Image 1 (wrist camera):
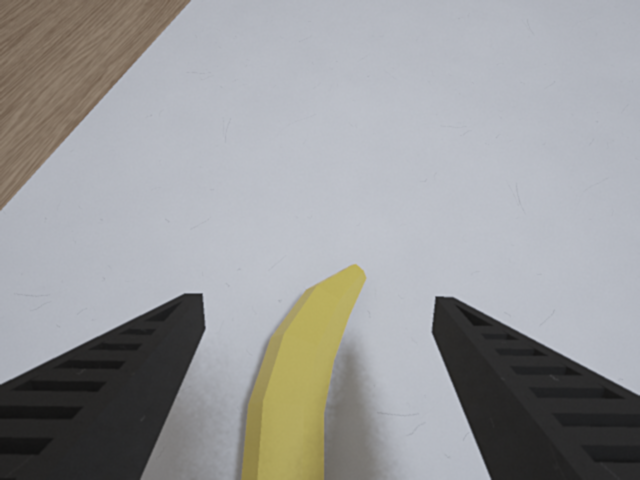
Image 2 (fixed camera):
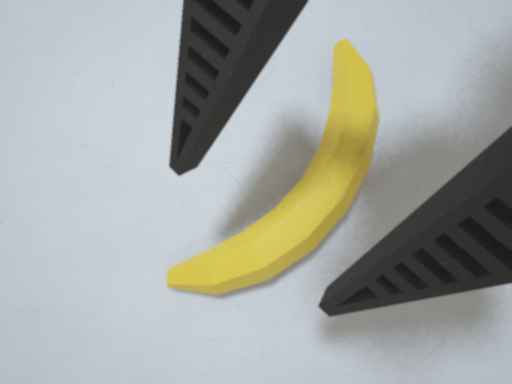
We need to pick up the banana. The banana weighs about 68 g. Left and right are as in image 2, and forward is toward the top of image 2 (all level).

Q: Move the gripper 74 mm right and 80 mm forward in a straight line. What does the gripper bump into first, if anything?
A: Nothing
